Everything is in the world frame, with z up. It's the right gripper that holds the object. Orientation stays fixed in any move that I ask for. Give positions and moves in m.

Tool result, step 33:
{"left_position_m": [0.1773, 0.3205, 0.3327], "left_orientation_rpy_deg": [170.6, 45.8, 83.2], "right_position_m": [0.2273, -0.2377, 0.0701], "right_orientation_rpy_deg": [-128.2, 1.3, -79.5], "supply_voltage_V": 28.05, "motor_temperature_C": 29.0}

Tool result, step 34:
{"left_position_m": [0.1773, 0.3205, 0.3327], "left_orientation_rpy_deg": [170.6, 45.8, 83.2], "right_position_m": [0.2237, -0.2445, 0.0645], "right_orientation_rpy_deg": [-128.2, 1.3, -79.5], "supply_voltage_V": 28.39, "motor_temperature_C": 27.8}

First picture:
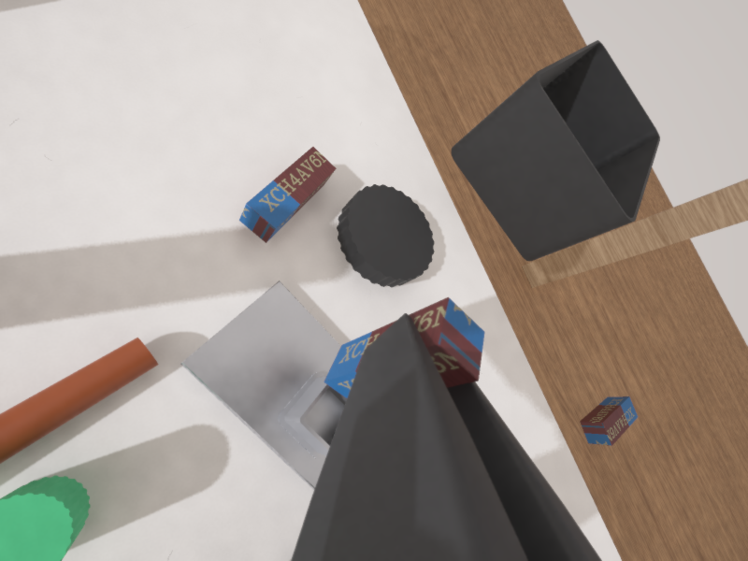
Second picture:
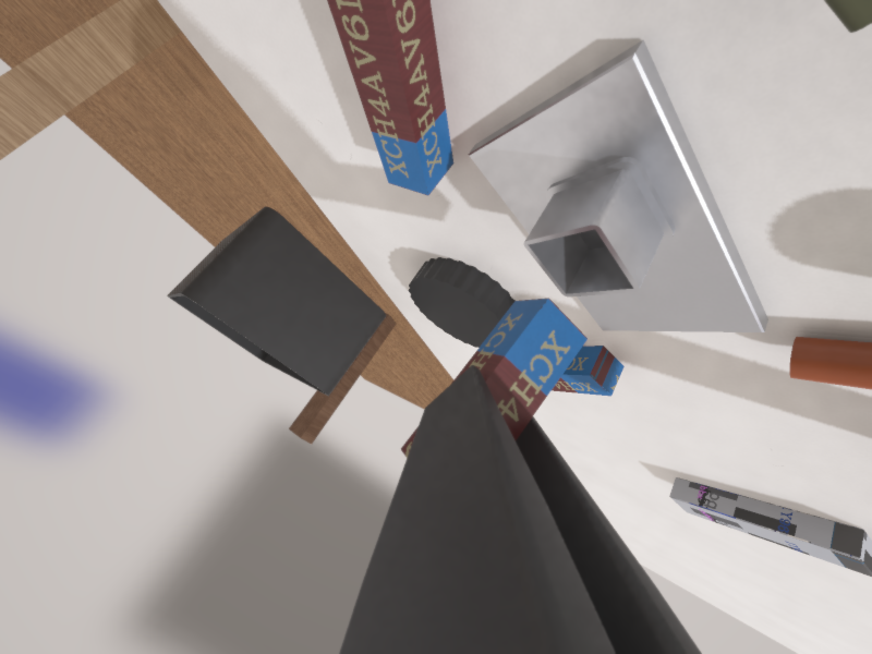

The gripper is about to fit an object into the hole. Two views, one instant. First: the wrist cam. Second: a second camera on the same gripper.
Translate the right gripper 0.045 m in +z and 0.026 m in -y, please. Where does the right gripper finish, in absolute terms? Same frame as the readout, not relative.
[0.2237, -0.2705, 0.1095]

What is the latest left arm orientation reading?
[170.6, 45.8, 83.2]

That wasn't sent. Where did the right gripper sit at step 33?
[0.2273, -0.2377, 0.0701]

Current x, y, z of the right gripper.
[0.2237, -0.2445, 0.0645]
